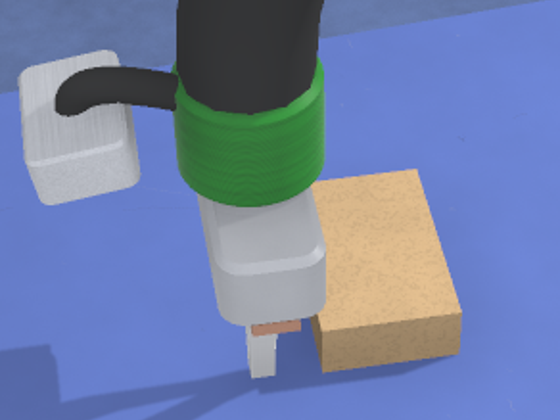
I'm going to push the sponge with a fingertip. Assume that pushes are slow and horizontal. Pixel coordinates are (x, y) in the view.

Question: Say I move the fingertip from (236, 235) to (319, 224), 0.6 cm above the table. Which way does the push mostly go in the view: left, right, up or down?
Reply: right

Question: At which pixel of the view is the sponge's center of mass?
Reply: (371, 267)

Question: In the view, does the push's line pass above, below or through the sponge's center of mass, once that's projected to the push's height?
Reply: Above it

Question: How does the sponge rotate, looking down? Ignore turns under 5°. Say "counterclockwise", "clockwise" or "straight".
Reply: clockwise
